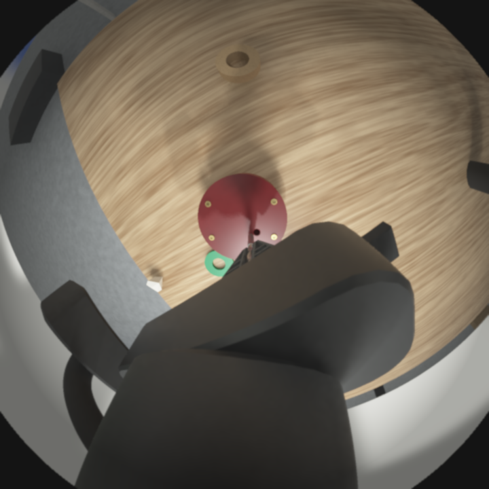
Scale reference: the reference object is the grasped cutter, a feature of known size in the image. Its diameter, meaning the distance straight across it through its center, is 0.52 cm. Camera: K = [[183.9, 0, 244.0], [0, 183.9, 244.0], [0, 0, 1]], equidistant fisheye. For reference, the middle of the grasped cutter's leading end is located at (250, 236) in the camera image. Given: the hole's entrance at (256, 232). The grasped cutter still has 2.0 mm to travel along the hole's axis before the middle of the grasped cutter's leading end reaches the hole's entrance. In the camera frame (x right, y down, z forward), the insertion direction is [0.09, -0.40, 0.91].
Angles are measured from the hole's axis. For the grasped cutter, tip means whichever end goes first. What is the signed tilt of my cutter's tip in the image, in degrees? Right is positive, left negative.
-3.3°
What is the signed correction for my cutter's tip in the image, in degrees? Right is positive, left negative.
3.3°
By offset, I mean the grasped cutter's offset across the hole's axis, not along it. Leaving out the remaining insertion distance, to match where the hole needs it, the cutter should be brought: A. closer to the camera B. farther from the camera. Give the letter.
A
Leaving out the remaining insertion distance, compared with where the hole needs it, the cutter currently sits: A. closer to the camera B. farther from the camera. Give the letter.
B
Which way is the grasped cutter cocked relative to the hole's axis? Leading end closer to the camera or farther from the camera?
Farther
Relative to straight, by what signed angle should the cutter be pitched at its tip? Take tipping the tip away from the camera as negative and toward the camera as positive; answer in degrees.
+4.1°
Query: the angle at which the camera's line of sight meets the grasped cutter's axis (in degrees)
17.4
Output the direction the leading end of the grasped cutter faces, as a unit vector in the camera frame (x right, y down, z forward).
[0.03, -0.34, 0.94]
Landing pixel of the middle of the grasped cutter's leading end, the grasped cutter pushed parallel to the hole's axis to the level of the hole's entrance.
(250, 235)
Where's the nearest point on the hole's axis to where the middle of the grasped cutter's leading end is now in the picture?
(256, 233)
